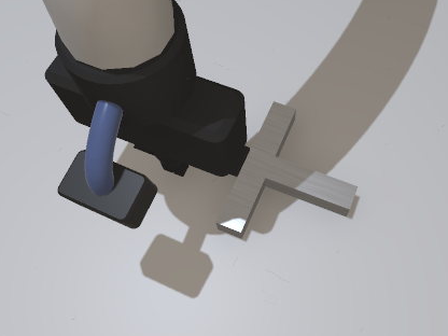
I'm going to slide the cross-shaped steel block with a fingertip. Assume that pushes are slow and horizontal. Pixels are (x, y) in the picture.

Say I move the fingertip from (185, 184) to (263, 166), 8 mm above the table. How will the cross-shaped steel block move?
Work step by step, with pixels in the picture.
In the picture, it goes mostly right.
The center of mass is at (258, 167).
The push's line passes through the center of mass.
Pushing right, through the center of mass, slides it with almost no turn.
Answer: It slides along with almost no turn.
